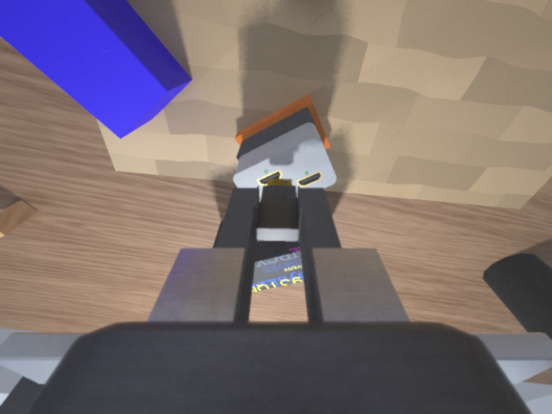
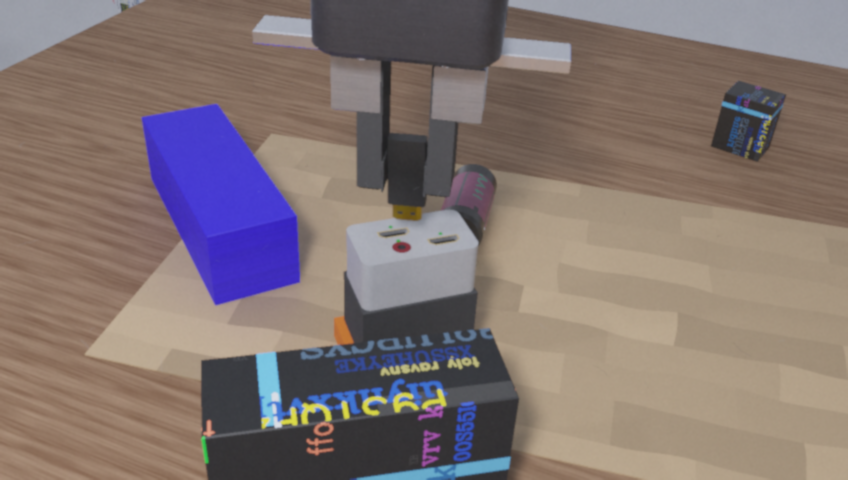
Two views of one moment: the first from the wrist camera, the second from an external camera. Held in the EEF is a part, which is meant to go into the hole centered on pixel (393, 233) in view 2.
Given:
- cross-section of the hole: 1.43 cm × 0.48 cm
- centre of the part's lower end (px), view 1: [279, 181]
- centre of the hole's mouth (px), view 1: [270, 178]
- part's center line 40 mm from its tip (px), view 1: [277, 229]
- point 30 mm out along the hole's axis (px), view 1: [268, 208]
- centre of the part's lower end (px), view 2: [407, 218]
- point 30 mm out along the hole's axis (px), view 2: [395, 180]
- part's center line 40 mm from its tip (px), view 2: [407, 144]
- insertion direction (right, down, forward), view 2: [-0.04, 0.81, 0.58]
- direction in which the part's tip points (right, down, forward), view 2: [-0.01, 0.82, 0.58]
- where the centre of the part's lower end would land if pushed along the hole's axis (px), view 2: [406, 231]
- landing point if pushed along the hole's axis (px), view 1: [279, 175]
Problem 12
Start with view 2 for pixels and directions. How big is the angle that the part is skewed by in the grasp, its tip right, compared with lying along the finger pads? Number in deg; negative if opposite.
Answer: 2
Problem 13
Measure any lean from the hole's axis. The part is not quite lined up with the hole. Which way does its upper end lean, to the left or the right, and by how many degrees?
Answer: To the left, 2°
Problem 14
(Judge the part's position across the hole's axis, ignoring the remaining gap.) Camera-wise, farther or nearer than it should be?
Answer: Farther
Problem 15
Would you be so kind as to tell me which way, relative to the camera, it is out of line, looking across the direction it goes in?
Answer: Away from the camera
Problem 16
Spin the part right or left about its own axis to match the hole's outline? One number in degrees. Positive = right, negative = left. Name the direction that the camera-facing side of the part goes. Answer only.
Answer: 27
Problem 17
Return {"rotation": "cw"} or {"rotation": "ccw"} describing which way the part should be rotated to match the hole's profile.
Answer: {"rotation": "ccw"}
